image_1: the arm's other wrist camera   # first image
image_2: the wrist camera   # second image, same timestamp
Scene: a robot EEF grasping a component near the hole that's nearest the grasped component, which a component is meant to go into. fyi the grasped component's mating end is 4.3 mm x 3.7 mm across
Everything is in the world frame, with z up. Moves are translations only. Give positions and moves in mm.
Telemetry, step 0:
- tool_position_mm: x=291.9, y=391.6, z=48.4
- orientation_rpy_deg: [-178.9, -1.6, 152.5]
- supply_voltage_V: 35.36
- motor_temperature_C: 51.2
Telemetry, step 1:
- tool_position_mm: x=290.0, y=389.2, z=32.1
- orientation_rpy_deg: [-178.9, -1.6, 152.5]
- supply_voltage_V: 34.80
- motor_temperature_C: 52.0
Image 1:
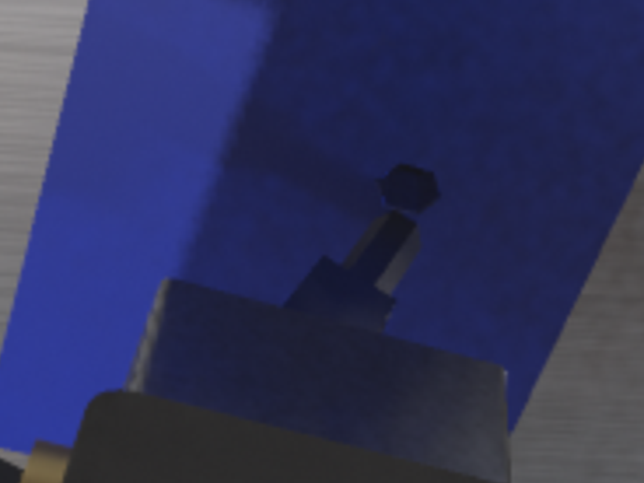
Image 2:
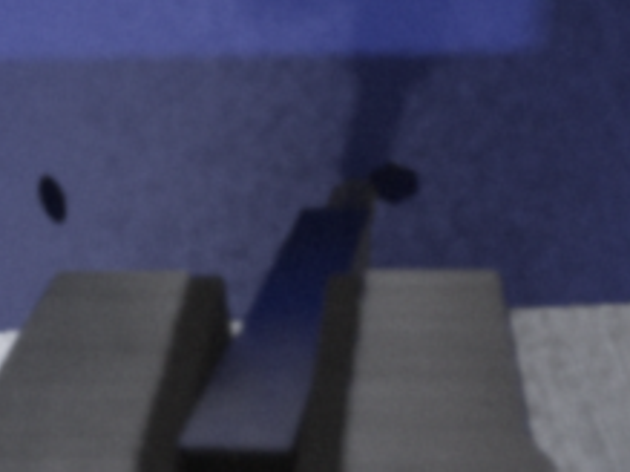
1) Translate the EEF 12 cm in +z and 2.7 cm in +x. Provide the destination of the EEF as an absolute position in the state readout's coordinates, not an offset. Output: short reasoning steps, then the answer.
Now at x=290.0, y=389.2, z=32.1
Move by x=27.0, y=0.0, z=120.0
x: 290.0 + 27.0 = 317.0
y: 389.2 + 0.0 = 389.2
z: 32.1 + 120.0 = 152.1
So: x=317.0, y=389.2, z=152.1
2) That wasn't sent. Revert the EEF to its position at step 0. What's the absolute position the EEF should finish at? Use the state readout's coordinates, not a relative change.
x=291.9, y=391.6, z=48.4
